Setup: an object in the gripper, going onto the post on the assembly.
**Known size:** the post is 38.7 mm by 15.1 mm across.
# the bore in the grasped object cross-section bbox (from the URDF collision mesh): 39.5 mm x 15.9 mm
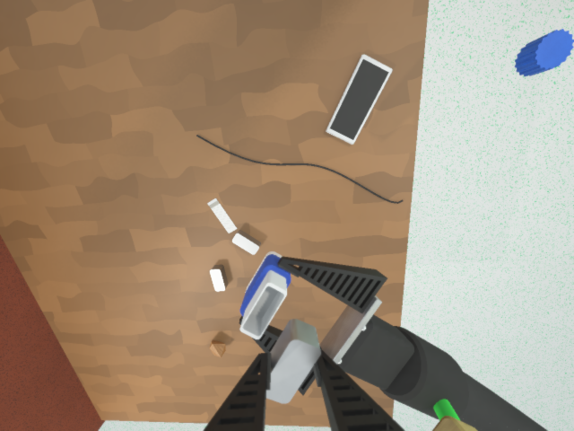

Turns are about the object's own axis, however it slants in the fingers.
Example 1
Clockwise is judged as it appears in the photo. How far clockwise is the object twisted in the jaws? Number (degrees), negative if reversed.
27
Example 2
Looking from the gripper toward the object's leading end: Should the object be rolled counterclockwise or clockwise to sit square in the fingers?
Counterclockwise
